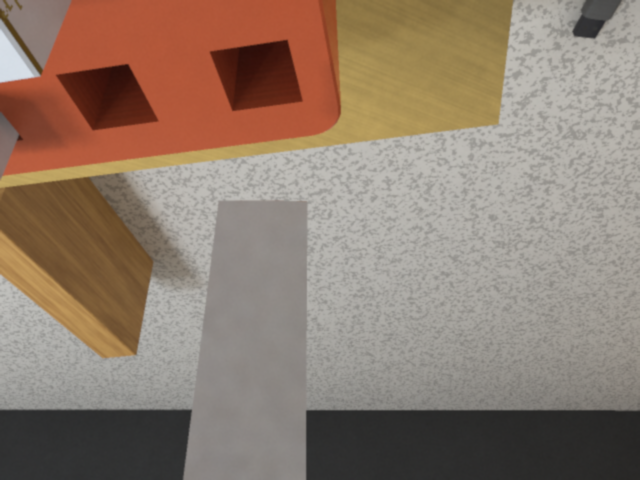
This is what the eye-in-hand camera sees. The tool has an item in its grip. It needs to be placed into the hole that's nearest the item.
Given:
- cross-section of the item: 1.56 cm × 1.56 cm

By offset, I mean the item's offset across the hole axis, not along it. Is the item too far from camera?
No

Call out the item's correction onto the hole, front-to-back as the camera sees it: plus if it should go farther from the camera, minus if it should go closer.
+1.1 mm

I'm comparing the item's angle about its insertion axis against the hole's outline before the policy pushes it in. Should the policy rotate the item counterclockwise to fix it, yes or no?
Yes.

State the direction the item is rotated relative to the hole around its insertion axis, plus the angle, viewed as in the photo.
clockwise, 10.7°

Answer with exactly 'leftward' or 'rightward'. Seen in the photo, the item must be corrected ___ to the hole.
leftward

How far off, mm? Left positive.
-3.4 mm
